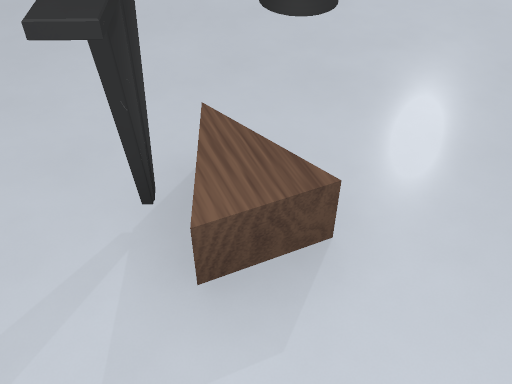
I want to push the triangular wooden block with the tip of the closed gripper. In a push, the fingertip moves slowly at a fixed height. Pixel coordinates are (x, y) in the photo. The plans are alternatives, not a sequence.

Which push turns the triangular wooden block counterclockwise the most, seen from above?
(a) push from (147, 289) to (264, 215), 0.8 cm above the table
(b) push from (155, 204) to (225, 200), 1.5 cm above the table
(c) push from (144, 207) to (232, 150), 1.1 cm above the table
(a)

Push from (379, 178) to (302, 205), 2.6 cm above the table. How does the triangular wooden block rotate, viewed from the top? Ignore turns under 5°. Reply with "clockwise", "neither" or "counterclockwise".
clockwise

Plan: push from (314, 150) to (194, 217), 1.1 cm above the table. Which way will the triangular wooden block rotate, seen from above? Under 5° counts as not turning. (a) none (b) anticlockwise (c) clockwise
b

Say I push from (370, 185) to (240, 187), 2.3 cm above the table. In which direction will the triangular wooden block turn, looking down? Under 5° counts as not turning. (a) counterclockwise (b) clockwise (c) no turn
b

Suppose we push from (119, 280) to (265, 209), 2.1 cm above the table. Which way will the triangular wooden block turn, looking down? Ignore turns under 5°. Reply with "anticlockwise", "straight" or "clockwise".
anticlockwise

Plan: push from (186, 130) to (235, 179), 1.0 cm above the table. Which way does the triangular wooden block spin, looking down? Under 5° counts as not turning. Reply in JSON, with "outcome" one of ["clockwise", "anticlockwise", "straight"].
{"outcome": "clockwise"}
